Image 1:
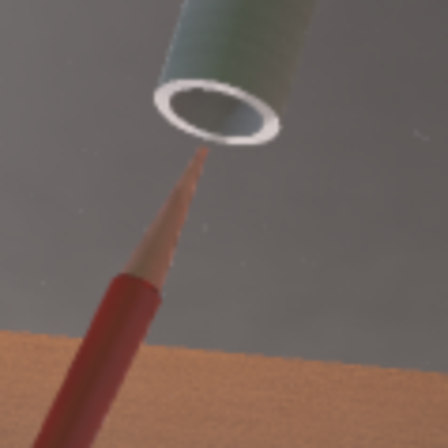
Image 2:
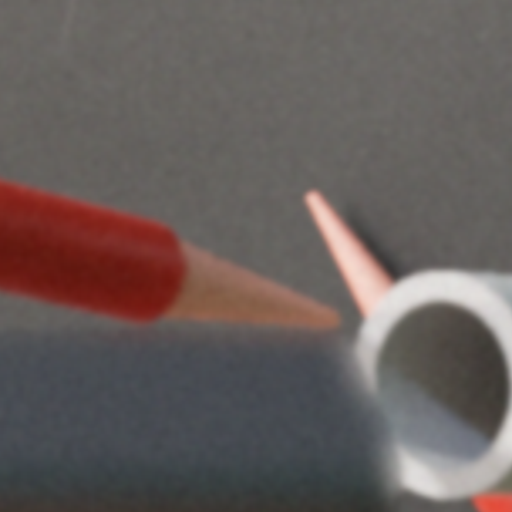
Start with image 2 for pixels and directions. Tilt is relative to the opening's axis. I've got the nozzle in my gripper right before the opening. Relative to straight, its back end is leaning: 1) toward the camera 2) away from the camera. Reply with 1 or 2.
1
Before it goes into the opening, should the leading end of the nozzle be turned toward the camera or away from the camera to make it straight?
toward
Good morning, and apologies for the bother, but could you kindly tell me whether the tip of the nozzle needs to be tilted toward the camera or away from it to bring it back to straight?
Toward
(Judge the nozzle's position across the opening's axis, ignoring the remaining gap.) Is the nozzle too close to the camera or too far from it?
Too far
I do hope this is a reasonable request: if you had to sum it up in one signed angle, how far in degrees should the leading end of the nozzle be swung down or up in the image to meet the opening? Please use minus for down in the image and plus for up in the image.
+7.4°
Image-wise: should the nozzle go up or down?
Down
